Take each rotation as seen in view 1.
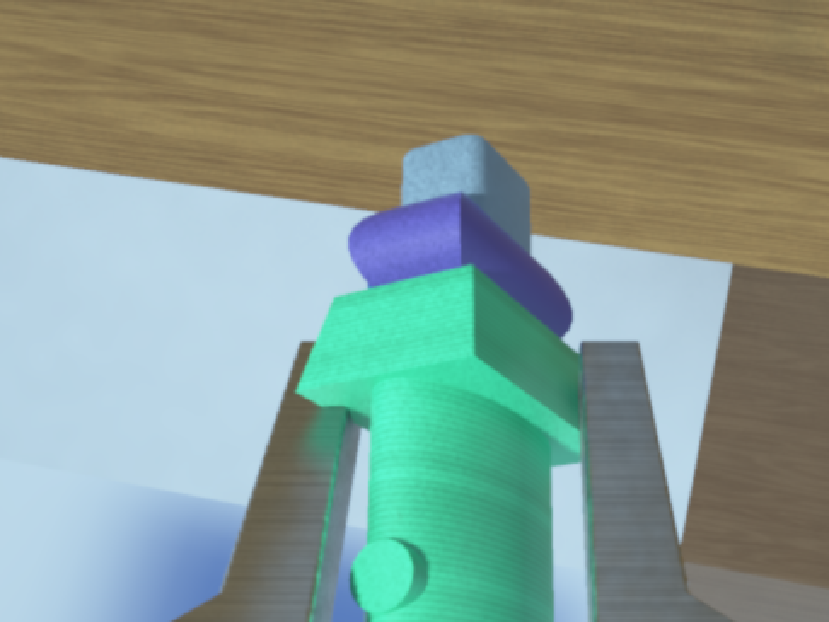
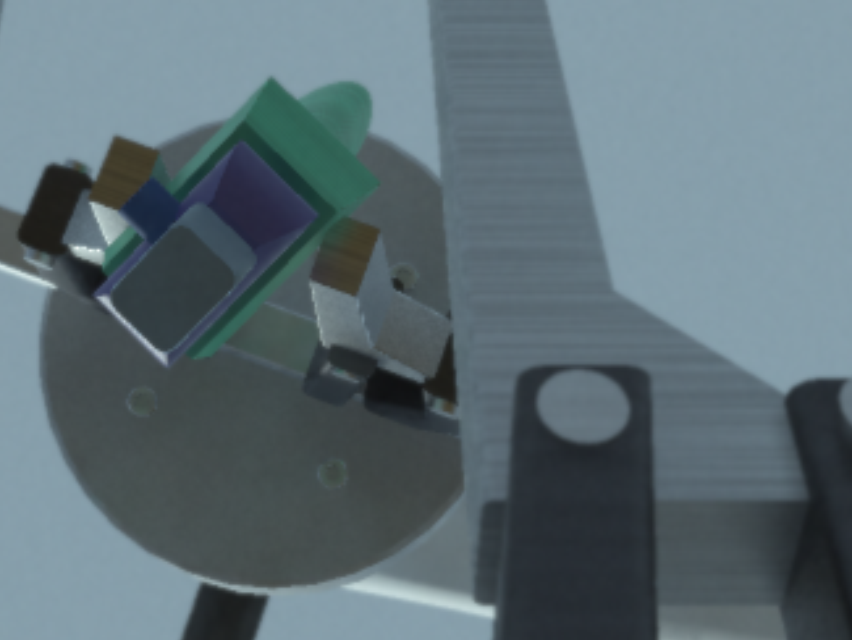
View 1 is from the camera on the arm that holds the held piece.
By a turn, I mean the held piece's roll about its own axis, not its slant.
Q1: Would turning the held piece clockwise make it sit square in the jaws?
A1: yes

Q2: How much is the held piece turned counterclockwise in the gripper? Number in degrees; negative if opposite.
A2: 26
